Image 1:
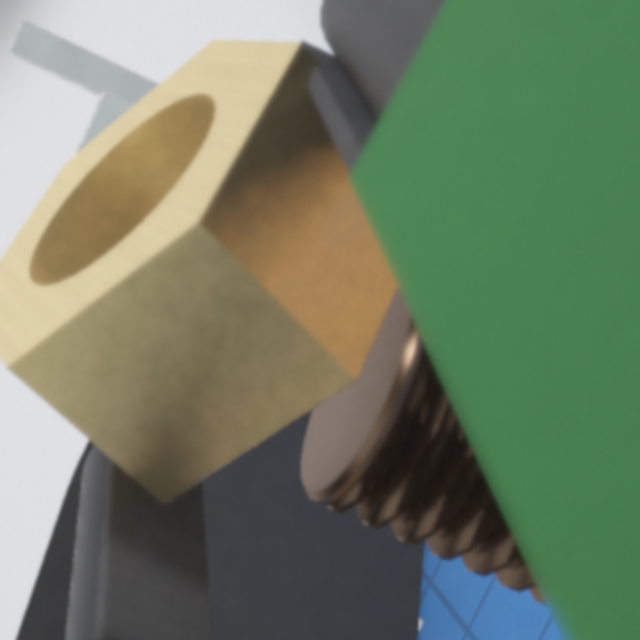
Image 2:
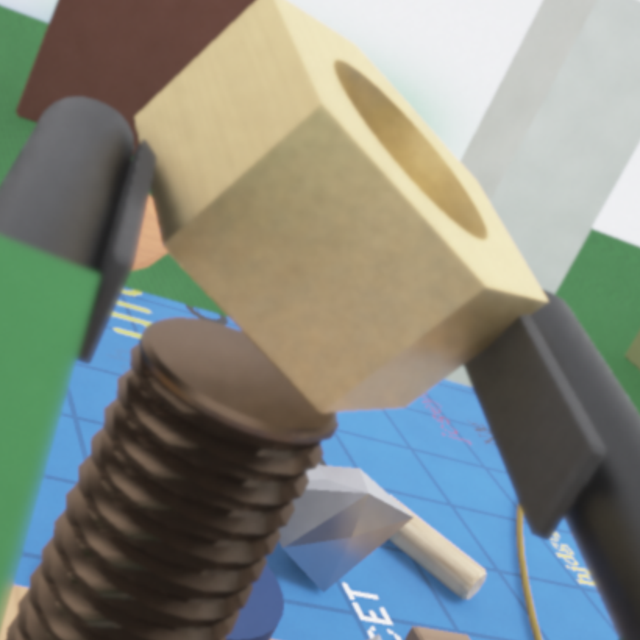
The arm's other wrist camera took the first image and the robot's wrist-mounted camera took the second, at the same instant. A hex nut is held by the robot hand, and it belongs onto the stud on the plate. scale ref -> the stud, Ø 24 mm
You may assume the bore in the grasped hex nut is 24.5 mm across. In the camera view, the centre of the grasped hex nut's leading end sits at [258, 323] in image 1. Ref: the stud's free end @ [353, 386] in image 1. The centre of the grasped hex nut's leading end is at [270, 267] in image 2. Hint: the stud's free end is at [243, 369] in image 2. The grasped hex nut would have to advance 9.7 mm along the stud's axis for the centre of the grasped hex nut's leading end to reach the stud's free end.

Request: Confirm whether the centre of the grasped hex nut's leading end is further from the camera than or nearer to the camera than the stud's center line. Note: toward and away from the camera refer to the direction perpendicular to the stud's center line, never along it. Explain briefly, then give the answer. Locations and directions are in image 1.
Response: Image 1: leading end at [258, 323], stud at [353, 386]
Image 2: leading end at [270, 267], stud at [243, 369]
Let g be the gap along the axis, d the offset away from image 1's camera, and s the offset downward in image 1
s ≈ -1.8 mm
In image 1 it looks 11.2 mm out along the axis: 0.96 g + 0.28 d = 11.2
In image 2 it looks -2.2 mm across the axis (right is positive): -0.54 d - 0.84 s = -2.2
Solving: g = 9.7 mm, d = 6.9 mm
Answer: Further
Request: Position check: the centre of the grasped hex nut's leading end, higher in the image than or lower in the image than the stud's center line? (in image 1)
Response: Higher
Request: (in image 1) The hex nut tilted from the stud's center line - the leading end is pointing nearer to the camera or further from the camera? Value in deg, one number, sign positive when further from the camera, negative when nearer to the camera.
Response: 16
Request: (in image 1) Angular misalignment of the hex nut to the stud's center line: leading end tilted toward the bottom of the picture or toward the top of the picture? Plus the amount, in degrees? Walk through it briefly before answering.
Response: Leading end at [258, 323]
20 mm back along its center line: [122, 190]
If it were straight, that would be at [78, 240]
The difference has a component of 62.5 px toward the top of the picture
At about 10.28 px/mm, that's 62.5 / 10.28 = 6.1 mm
Its back end leans asin(6.1 / 20) = 18° that way, so its leading end points toward the bottom of the picture
Answer: Down, 18°
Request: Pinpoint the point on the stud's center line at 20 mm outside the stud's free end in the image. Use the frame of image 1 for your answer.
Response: [166, 301]
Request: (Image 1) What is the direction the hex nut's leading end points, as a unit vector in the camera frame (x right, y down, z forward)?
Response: [0.68, 0.64, 0.36]
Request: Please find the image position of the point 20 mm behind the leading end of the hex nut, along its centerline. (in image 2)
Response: [409, 150]
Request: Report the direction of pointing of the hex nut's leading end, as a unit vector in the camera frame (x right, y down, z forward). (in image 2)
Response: [-0.71, 0.61, 0.34]
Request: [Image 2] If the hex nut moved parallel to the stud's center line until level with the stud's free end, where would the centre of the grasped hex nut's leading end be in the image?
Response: [235, 341]
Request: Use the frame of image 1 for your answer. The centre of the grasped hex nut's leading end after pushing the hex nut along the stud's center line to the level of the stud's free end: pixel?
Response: [343, 362]
